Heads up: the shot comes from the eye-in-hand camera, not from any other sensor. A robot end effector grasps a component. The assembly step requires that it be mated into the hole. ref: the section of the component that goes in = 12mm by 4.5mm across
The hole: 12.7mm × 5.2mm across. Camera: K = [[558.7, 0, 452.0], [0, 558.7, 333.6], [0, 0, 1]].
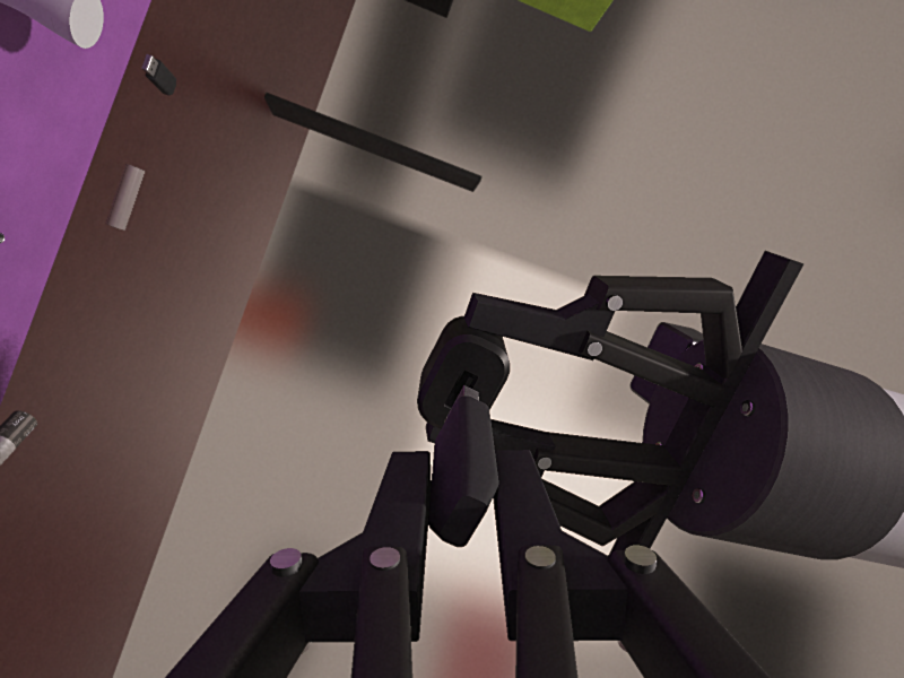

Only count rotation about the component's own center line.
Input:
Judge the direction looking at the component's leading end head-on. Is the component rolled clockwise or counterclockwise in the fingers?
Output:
Counterclockwise
